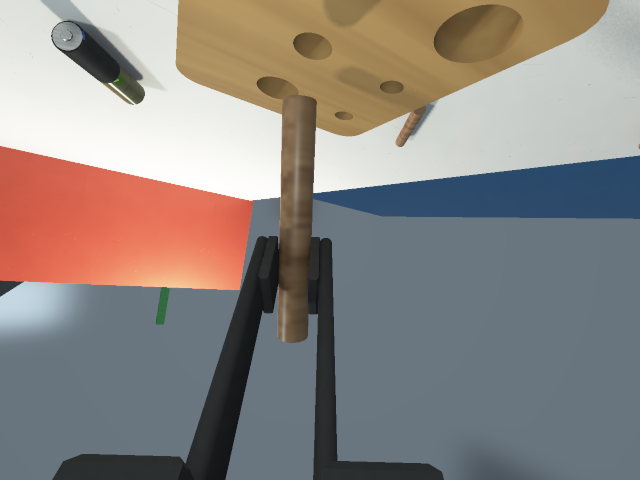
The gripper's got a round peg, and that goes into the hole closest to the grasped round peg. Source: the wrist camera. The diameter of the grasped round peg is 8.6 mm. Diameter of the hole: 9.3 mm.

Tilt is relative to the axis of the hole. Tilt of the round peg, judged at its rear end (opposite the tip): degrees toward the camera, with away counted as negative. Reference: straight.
-8°
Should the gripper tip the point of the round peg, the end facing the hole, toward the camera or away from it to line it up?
Away from it
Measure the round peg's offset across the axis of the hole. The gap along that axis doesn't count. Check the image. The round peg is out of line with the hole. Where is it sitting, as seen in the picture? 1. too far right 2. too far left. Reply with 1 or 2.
2
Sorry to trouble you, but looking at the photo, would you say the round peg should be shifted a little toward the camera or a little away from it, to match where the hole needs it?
toward
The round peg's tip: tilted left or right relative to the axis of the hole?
left
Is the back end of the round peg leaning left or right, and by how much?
Right, 7°
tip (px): [299, 100]
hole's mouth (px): [312, 47]
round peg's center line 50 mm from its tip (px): [293, 292]
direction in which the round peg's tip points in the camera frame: [0.04, -0.99, -0.15]
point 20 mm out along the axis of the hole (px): [299, 131]
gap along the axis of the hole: 10.7 mm
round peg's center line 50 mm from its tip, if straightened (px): [268, 298]
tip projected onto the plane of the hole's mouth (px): [306, 59]
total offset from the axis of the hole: 5.2 mm
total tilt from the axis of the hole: 11°
